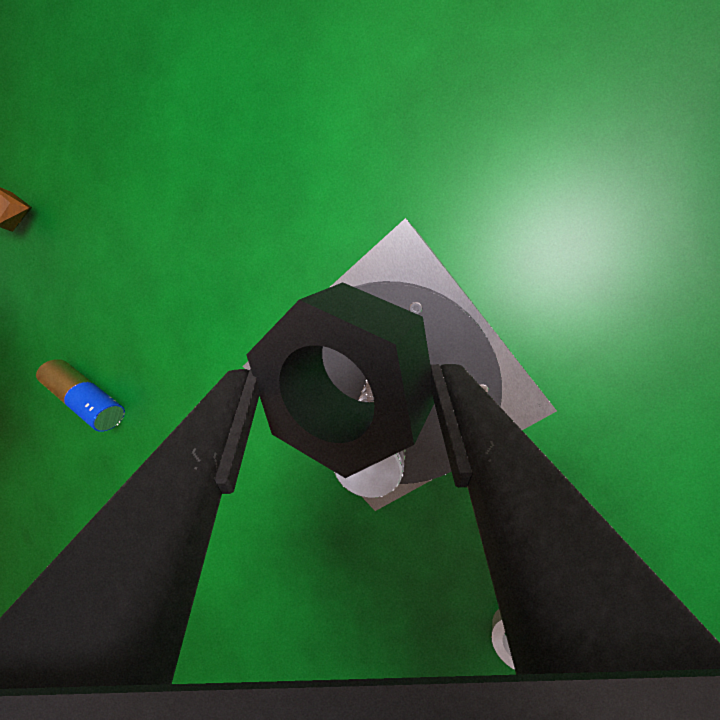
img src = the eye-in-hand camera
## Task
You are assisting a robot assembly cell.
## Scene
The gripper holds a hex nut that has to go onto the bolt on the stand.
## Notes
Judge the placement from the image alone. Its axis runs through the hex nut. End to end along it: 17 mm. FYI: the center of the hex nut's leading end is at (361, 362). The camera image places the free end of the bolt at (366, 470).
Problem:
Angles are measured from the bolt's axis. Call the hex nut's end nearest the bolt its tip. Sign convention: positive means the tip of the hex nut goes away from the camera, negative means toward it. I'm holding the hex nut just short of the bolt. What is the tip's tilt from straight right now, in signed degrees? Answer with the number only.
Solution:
-7
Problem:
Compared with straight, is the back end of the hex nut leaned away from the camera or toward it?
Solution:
Away from the camera
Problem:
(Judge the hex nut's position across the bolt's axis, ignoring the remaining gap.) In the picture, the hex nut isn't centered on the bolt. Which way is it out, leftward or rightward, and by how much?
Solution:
Leftward, 10.3 mm
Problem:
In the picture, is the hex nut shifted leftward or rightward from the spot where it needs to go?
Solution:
It's shifted leftward.
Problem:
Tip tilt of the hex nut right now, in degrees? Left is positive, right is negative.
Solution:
-12°
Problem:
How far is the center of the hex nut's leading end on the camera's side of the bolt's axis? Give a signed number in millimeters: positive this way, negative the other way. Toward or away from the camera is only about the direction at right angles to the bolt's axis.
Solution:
31.4
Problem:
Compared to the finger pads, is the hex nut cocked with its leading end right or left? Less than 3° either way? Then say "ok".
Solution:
right
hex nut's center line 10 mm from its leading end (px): (341, 380)
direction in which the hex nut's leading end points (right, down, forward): [0.42, -0.35, 0.84]
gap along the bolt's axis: 5.2 mm
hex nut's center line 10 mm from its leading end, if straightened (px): (351, 379)
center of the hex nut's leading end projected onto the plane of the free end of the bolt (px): (365, 355)
